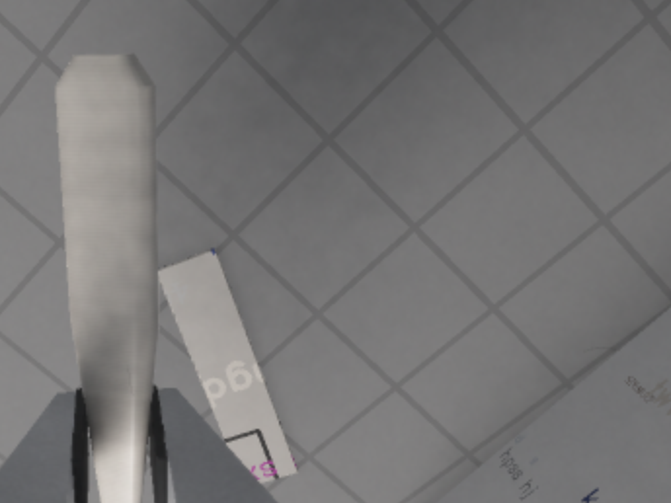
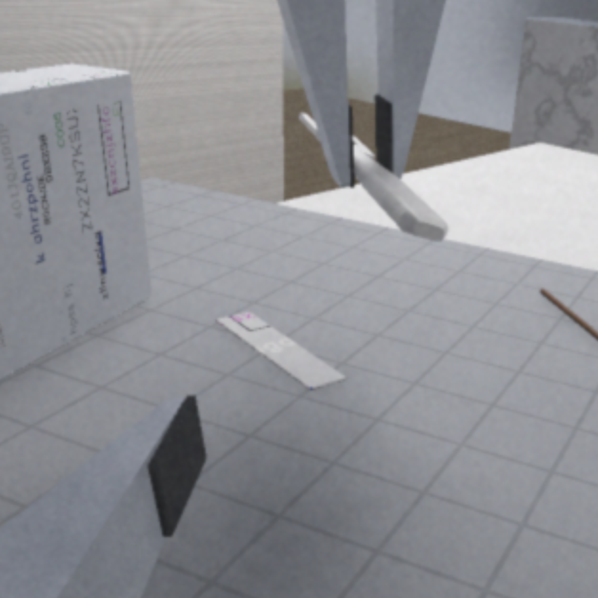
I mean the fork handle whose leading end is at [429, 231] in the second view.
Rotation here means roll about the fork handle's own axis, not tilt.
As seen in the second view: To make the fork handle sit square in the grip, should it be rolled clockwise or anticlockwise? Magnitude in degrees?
23° anticlockwise
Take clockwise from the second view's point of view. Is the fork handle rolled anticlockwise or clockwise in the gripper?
Clockwise
